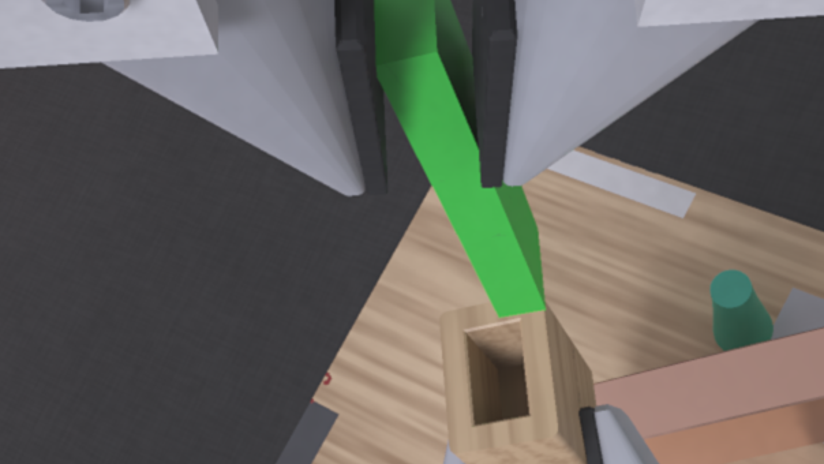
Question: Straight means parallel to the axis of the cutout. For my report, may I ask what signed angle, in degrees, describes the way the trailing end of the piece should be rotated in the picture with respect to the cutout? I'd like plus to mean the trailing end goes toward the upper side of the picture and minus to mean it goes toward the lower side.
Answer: -3°

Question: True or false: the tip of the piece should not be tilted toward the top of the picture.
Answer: False

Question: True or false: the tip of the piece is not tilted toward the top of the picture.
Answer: True

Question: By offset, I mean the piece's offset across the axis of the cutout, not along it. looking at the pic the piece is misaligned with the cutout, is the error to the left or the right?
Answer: to the right

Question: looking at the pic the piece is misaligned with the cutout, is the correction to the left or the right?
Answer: to the left

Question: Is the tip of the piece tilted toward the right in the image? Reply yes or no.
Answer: no

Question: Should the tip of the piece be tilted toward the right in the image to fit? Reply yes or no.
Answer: yes

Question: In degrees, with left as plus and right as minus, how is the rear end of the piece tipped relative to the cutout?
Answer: -4°

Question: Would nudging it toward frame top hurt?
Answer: Yes
